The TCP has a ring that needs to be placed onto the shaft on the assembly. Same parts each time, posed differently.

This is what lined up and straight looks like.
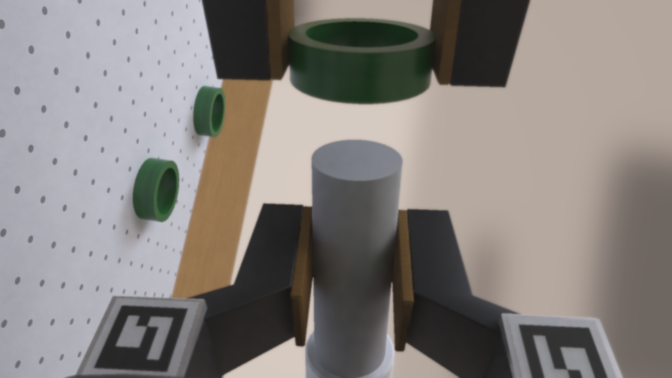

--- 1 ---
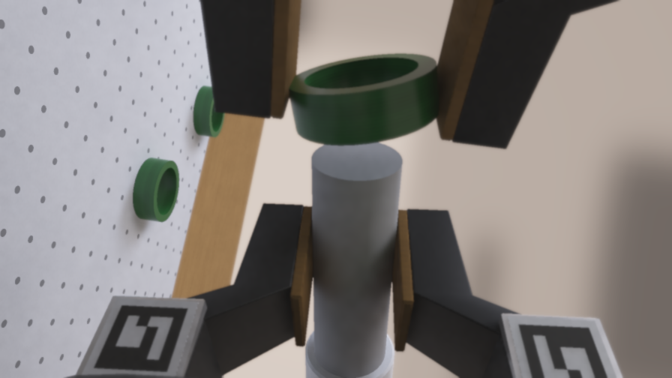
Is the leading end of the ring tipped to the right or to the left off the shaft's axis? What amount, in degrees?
right, 10°

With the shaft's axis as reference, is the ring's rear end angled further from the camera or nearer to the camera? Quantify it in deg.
further, 4°

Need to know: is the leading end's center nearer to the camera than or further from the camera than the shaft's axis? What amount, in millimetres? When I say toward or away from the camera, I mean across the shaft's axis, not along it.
nearer, 6 mm

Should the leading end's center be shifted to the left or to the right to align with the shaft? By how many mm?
left, 2 mm

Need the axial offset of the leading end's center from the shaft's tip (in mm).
11 mm

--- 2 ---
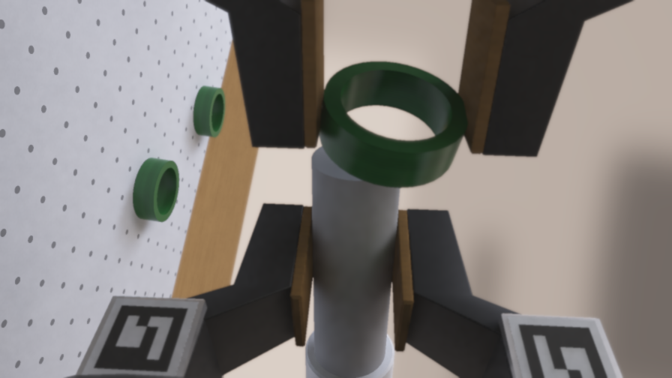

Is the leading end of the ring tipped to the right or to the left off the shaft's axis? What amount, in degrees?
left, 8°

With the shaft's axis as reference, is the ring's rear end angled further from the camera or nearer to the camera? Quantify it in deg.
nearer, 16°

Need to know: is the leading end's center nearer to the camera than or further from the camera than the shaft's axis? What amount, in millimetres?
nearer, 4 mm

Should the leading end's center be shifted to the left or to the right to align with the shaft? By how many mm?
left, 6 mm

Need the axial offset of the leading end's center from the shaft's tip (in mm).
6 mm

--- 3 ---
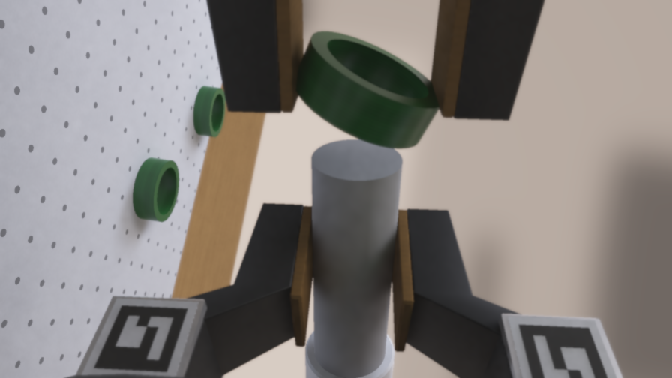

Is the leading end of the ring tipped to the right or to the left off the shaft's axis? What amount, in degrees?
left, 23°

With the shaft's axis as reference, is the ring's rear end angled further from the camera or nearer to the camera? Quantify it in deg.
nearer, 2°

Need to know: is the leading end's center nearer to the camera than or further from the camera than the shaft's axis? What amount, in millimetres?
nearer, 2 mm

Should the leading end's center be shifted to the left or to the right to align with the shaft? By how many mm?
0 mm

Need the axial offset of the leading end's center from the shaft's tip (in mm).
12 mm

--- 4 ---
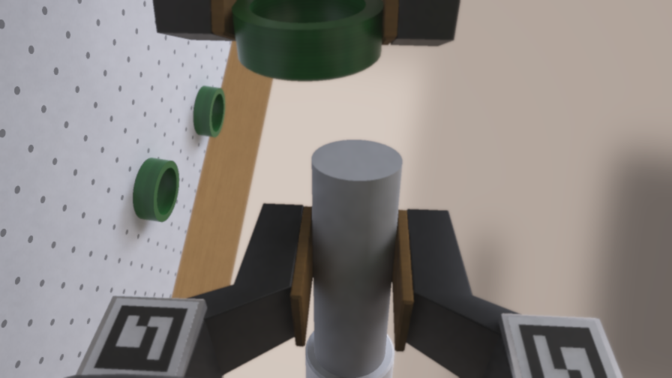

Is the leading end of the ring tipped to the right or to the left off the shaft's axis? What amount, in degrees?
right, 1°

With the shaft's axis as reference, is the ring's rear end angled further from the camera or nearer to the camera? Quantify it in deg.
nearer, 6°

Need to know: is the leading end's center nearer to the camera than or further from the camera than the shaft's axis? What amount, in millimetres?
further, 1 mm

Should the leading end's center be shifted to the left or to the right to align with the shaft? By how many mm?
right, 10 mm

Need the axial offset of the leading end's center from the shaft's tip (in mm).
22 mm

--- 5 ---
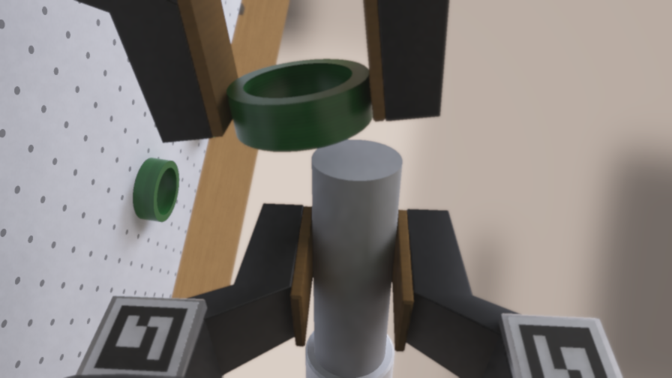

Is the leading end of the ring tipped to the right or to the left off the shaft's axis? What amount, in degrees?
right, 7°

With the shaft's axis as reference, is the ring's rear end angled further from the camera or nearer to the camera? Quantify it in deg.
further, 1°

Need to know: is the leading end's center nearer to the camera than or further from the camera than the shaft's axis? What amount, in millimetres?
nearer, 2 mm

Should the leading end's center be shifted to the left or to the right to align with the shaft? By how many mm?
right, 11 mm

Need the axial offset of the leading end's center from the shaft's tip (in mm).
9 mm

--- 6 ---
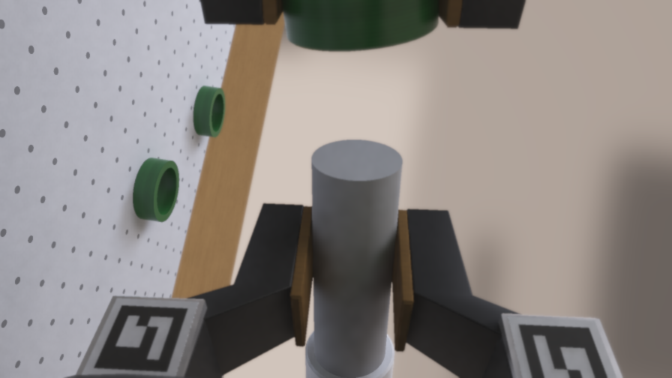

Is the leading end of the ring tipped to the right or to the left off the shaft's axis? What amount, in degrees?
right, 6°

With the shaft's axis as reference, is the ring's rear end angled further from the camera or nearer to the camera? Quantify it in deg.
nearer, 2°

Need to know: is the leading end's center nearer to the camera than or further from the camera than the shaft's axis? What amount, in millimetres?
nearer, 2 mm

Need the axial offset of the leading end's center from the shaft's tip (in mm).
27 mm

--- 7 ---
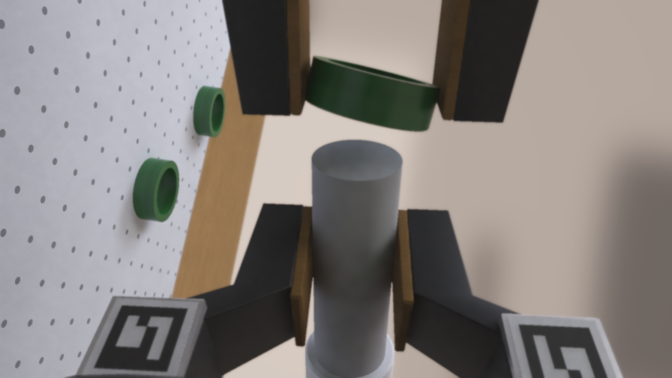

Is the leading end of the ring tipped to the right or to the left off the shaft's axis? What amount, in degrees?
left, 12°

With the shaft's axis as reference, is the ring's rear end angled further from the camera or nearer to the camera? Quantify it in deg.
further, 14°

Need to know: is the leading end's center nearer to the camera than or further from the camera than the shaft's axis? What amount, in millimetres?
further, 5 mm

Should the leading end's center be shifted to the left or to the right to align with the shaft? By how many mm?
left, 2 mm

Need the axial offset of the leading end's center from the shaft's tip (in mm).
8 mm
